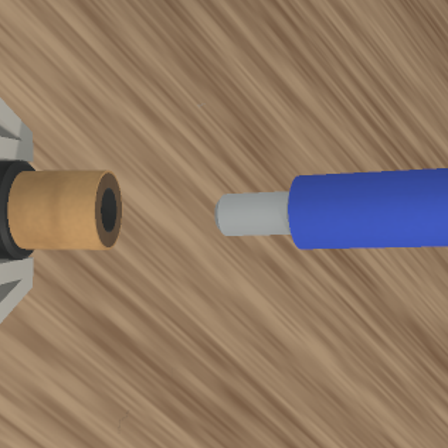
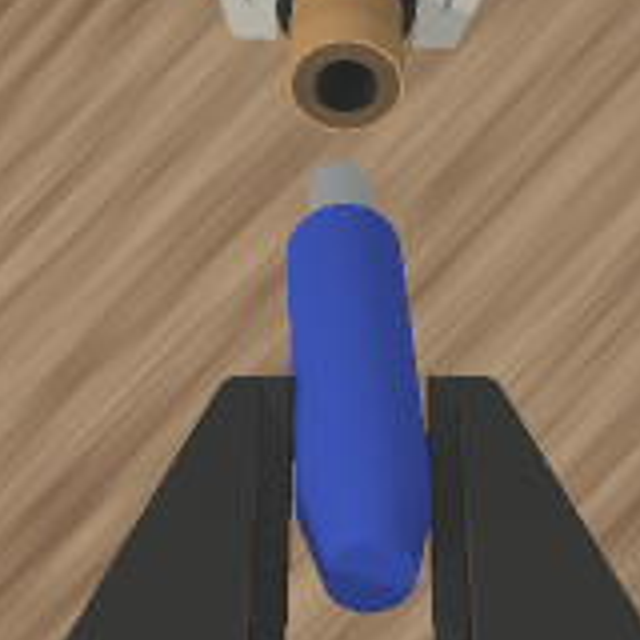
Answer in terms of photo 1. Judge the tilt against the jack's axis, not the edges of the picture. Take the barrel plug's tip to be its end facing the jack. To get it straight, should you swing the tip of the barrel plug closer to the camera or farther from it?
closer
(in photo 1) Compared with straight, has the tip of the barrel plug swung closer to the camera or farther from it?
farther
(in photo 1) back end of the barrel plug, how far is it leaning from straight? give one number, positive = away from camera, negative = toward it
-10°
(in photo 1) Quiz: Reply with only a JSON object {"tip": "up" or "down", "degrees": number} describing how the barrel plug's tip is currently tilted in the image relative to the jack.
{"tip": "down", "degrees": 2}
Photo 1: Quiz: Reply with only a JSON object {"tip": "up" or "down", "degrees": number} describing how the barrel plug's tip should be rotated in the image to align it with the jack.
{"tip": "up", "degrees": 2}
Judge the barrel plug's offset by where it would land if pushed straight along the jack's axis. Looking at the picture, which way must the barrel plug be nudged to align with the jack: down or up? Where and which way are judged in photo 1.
Up
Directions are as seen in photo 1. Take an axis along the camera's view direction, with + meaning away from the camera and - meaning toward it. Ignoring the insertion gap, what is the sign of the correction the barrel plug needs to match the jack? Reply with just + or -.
+
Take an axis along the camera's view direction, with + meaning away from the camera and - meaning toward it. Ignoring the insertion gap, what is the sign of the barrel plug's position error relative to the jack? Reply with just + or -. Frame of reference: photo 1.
-
